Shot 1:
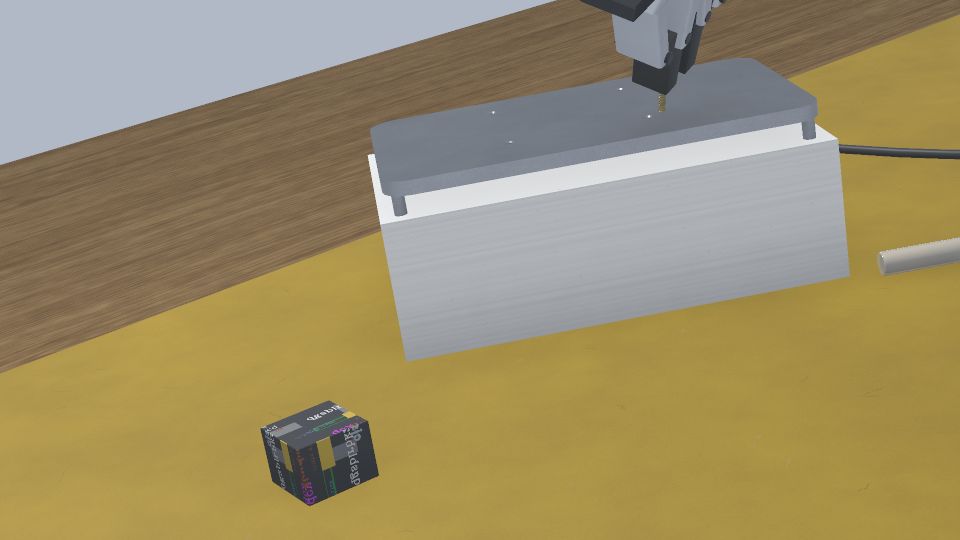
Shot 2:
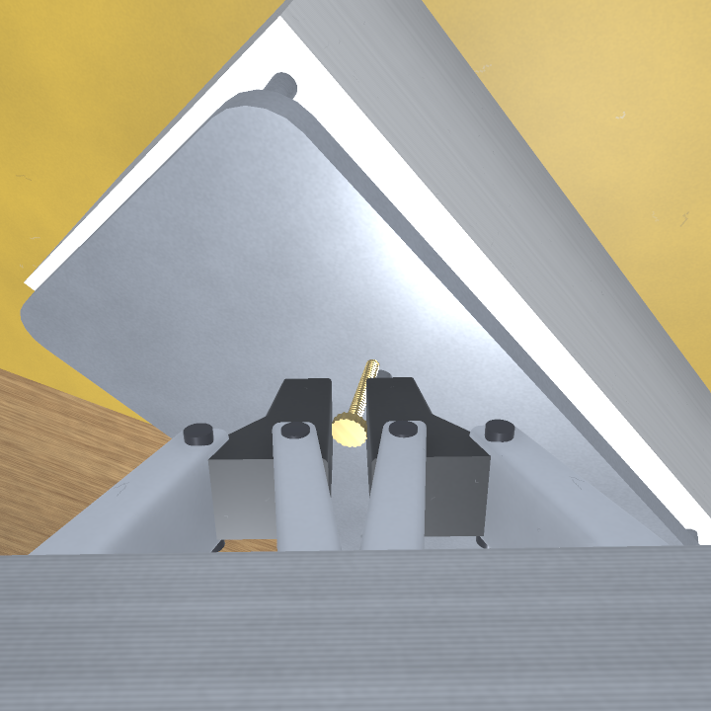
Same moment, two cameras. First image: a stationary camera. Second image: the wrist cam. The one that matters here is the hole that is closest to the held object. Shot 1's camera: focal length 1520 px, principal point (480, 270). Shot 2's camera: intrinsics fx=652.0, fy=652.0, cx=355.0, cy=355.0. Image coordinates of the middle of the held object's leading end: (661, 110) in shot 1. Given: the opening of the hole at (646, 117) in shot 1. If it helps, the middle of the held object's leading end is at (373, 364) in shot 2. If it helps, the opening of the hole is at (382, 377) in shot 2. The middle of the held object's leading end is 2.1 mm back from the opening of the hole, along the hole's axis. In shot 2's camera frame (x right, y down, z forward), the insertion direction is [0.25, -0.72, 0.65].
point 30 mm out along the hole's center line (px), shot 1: (637, 42)
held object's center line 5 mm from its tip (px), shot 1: (662, 98)
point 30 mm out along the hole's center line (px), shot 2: (348, 491)
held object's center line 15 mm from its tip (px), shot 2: (356, 409)
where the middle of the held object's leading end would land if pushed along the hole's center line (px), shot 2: (375, 357)
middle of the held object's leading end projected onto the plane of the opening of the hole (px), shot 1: (662, 116)

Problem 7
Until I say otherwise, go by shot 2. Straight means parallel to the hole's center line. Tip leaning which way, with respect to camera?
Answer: Away from the camera.

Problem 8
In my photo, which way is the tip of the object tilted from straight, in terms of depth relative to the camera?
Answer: Away from the camera

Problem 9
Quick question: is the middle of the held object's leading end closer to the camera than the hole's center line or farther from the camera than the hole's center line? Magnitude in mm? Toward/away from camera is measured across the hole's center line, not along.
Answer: 5.8 mm closer

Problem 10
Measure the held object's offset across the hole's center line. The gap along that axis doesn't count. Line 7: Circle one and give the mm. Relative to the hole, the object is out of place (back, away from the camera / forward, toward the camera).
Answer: Forward, toward the camera, 5.8 mm

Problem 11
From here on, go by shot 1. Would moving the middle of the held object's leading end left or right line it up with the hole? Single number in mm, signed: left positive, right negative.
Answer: +6.2
